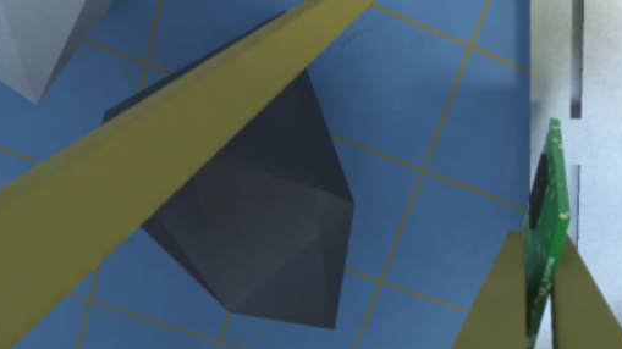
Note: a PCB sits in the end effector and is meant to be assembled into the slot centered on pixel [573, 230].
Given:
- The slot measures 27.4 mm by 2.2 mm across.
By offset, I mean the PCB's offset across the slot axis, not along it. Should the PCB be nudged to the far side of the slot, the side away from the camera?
Yes
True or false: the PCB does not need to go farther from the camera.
False
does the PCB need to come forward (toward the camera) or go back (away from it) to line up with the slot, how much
back, 13.5 mm
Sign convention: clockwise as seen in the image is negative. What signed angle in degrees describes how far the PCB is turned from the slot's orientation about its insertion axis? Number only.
-14
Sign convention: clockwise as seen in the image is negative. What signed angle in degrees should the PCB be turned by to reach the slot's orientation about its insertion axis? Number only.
14
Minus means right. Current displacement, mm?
6.3 mm
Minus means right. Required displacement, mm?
-6.3 mm
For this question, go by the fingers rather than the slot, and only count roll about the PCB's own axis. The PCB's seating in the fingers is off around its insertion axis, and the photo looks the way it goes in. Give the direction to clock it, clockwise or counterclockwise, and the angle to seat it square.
counterclockwise, 14°
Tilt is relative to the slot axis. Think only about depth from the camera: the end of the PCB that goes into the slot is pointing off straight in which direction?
Away from the camera
